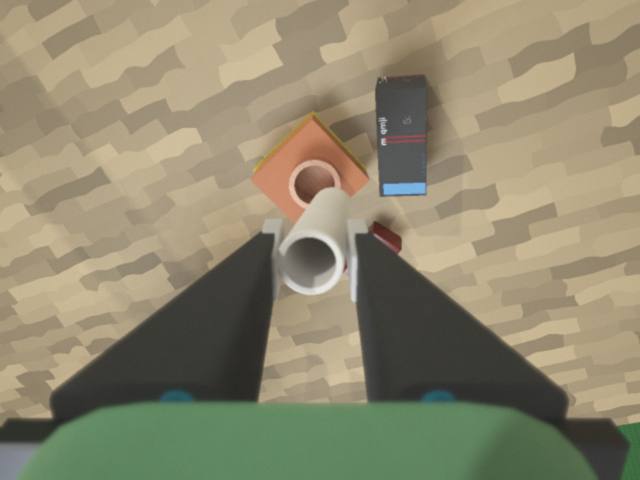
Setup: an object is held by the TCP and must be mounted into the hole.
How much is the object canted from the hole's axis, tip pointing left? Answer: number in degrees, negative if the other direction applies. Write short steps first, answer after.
Tip at (332, 208)
50 mm back along its center line: (323, 230)
If it were straight, that would be at (335, 247)
The difference has a component of 12.3 px left
At about 2.65 px/mm, that's 12.3 / 2.65 = 4.6 mm
Its back end leans asin(4.6 / 50) = 5° that way, so its tip points right
Answer: -5

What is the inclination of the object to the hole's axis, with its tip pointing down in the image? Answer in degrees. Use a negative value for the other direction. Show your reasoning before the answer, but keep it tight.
Tip at (332, 208)
50 mm back along its center line: (323, 230)
If it were straight, that would be at (335, 247)
The difference has a component of 16.2 px up in the image
At about 2.47 px/mm, that's 16.2 / 2.47 = 6.6 mm
Its back end leans asin(6.6 / 50) = 8° that way, so its tip points down in the image
Answer: +8

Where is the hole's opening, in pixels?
(314, 185)

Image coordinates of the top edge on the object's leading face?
(332, 187)

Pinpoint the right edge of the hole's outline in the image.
(335, 185)

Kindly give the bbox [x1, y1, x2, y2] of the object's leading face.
[311, 187, 352, 228]

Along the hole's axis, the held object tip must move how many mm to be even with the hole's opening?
Hard to tell from nearly end-on: roughly 33 to 62 mm. A look from the side would settle it.

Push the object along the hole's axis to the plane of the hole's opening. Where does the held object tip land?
(330, 184)
